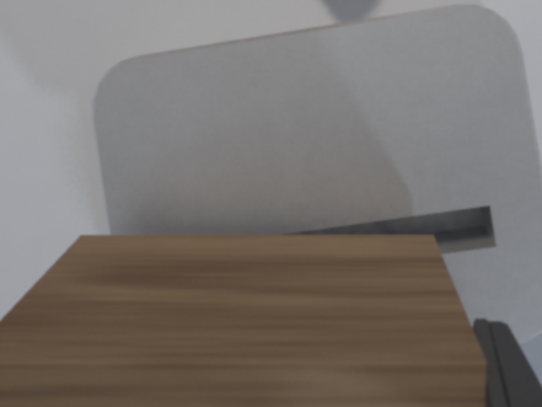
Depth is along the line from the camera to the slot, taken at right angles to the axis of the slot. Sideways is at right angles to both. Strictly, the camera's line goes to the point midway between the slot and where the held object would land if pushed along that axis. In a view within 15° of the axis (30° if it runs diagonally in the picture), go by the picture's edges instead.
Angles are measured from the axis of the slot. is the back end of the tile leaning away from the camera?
yes
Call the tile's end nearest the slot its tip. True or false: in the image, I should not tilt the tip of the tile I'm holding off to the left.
True
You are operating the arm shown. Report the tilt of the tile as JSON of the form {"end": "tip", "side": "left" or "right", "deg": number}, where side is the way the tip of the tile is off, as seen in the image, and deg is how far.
{"end": "tip", "side": "left", "deg": 7}
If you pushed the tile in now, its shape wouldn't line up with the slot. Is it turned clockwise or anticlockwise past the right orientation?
It's turned clockwise past it.
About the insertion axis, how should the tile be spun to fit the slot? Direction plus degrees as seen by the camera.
CCW 9°
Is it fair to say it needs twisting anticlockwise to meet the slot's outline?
Yes
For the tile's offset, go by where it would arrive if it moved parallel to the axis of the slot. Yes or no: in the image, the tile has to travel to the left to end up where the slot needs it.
No
